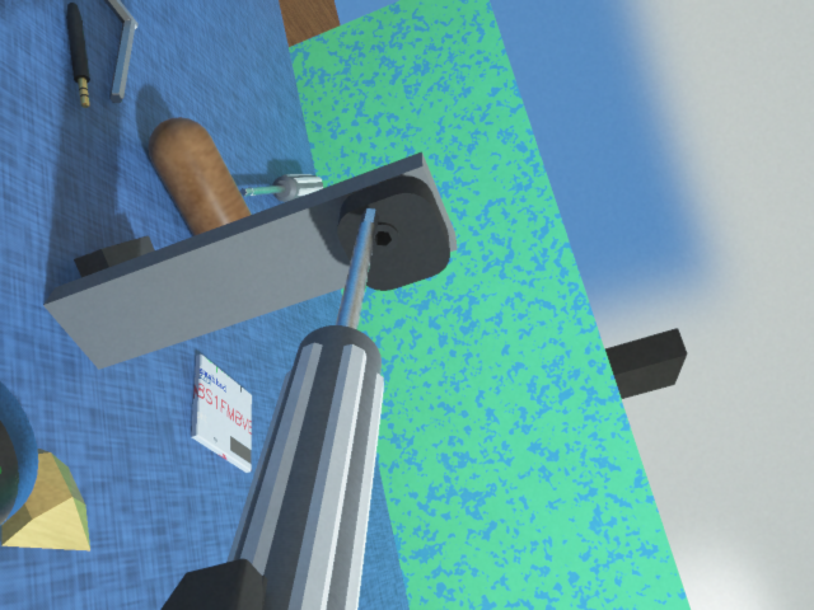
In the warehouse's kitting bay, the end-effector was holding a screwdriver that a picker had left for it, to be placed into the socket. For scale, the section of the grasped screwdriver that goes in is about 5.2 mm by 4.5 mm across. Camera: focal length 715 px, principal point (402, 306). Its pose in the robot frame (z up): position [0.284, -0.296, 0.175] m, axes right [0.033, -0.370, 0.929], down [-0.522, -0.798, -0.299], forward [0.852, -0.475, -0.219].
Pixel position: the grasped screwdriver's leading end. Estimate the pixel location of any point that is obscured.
(370, 215)

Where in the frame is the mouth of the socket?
(382, 238)

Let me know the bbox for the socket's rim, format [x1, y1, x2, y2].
[373, 231, 391, 245]

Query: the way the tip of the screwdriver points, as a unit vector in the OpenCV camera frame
[0.05, -0.52, 0.85]

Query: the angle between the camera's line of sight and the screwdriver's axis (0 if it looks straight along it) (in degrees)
24.7°

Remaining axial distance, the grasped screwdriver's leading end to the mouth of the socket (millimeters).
1.3 mm

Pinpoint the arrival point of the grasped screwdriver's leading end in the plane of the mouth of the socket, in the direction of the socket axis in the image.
(370, 212)

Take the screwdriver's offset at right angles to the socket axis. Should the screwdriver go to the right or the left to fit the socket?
It should go to the right.

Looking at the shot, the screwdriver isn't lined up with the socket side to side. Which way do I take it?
Right

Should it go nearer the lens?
No

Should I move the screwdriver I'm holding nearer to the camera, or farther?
I should move it farther.

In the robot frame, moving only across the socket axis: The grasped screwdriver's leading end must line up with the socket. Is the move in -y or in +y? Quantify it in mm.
-y, 9.7 mm

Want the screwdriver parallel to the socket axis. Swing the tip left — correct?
yes

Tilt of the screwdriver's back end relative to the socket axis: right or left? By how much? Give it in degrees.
left, 3.2°

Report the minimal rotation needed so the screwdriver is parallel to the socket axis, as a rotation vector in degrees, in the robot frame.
[0, 1, 6]

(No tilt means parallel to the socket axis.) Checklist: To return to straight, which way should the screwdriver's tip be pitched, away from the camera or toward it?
The tip should be pitched 4.6° toward the camera.

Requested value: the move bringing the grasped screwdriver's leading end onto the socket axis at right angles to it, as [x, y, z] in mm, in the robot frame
[0.9, -9.7, -0.1]
